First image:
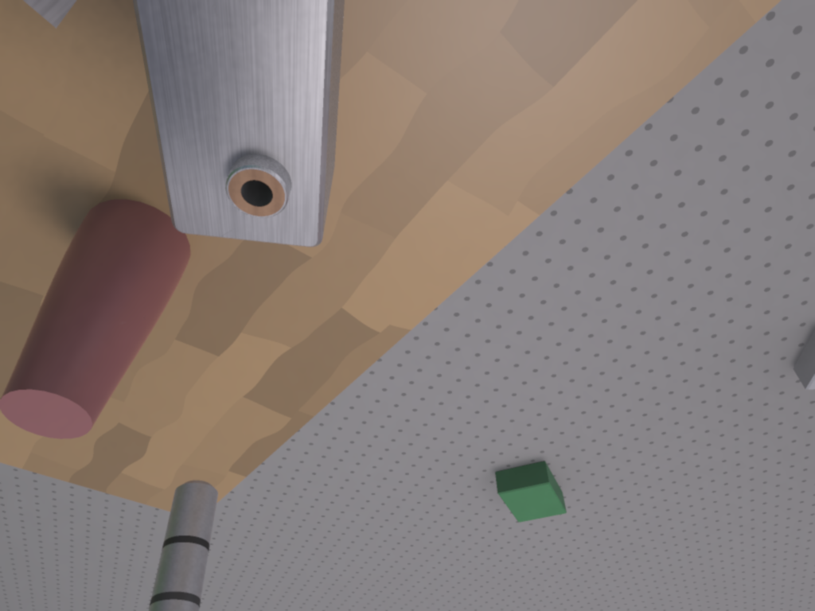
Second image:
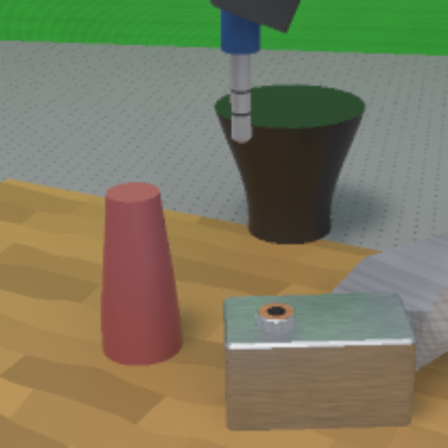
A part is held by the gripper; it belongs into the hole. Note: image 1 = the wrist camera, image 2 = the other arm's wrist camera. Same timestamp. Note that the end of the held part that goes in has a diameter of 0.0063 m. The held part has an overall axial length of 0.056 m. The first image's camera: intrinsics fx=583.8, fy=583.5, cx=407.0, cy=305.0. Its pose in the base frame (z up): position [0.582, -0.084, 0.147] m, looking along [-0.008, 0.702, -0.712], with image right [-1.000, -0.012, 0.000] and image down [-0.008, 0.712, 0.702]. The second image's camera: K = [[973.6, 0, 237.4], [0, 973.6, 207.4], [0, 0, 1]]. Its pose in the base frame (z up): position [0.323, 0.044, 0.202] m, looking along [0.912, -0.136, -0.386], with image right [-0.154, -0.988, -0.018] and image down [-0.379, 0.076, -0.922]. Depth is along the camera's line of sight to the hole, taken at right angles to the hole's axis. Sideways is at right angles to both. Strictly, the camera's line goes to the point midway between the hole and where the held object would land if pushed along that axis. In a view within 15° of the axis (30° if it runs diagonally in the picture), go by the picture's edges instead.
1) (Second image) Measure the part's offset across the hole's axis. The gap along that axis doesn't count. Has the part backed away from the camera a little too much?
No
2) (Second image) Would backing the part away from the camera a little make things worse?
No
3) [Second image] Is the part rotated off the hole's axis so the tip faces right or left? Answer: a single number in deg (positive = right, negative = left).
-1
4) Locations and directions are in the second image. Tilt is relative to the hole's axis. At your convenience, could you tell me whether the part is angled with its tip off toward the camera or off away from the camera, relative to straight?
Away
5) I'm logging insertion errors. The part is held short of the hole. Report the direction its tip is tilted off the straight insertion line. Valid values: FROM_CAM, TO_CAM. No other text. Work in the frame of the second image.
FROM_CAM
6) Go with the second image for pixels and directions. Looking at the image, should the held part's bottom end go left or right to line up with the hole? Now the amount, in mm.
11.0 mm right
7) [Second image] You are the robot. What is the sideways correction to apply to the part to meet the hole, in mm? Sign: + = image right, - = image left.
+11.0 mm
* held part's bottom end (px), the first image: (197, 487)
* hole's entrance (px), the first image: (256, 193)
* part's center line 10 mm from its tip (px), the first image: (185, 551)
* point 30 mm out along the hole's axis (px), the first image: (226, 286)
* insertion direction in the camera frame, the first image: [0.00, -0.70, 0.71]
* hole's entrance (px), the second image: (276, 311)
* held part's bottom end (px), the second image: (241, 139)
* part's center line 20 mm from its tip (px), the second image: (240, 79)
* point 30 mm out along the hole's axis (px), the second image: (276, 232)
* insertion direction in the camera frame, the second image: [0.02, 0.92, 0.39]
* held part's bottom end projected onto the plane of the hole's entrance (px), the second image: (244, 315)
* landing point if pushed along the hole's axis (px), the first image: (267, 234)
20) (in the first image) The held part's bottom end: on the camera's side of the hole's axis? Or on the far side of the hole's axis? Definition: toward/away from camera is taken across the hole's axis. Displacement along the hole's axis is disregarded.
far side
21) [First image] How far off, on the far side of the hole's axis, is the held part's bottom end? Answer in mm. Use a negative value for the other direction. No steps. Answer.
10.2
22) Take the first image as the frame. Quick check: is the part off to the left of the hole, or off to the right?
It's off to the right.
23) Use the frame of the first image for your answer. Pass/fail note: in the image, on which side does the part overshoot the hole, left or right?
Right
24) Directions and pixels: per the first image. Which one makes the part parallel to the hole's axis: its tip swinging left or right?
right
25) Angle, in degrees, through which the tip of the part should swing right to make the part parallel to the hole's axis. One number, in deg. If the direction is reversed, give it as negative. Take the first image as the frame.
4
